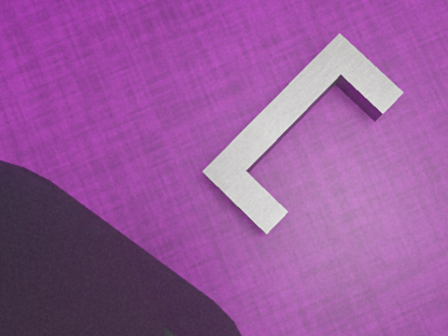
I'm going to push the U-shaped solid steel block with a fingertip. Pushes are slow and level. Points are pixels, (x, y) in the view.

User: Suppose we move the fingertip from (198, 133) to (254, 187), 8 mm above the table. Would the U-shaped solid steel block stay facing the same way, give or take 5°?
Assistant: No
